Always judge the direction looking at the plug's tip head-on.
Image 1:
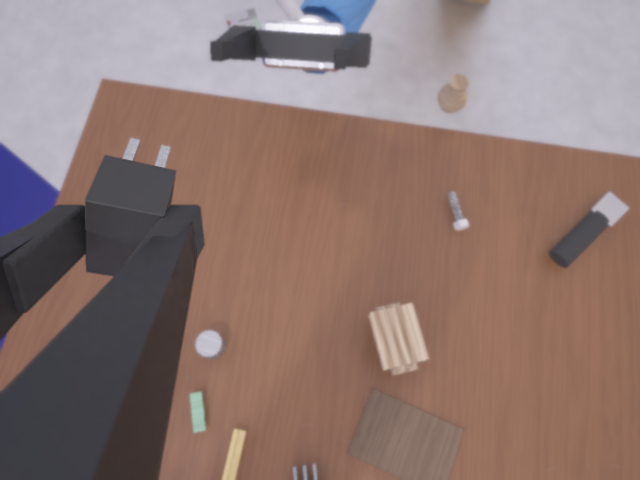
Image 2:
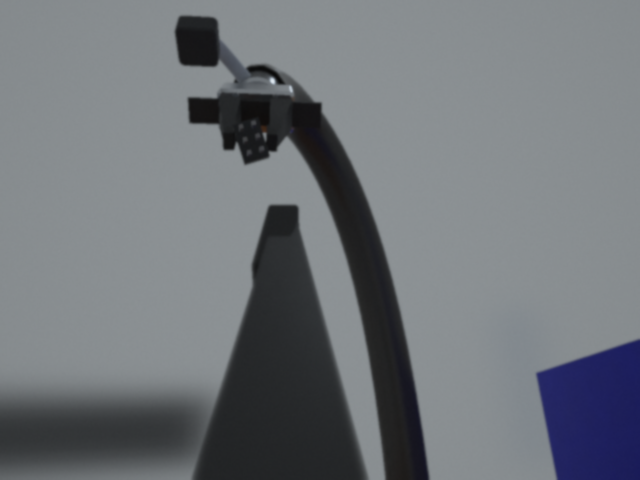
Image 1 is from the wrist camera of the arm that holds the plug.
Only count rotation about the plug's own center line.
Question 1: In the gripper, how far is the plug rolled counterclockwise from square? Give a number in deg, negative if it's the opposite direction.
18
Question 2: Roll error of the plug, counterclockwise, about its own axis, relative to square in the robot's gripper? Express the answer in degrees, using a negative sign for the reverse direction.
18
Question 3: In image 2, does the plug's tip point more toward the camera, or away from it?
Toward
